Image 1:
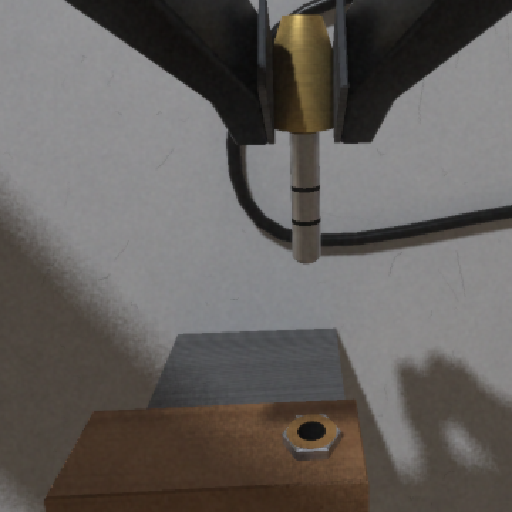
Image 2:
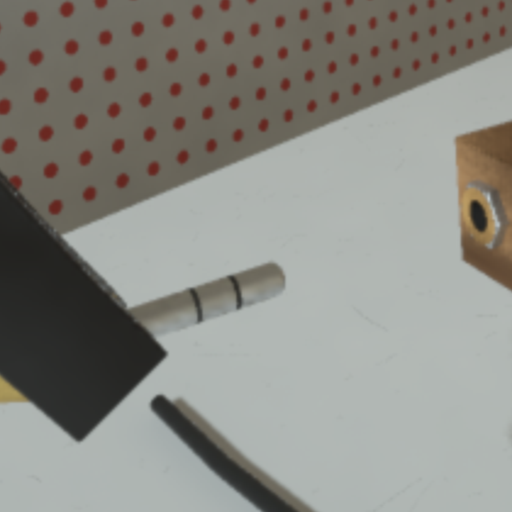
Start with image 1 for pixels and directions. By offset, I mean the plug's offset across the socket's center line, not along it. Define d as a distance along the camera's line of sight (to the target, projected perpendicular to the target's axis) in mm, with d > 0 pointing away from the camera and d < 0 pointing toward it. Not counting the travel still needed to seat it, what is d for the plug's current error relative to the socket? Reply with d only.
-1
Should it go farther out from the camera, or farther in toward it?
Farther out from the camera, 1 mm.
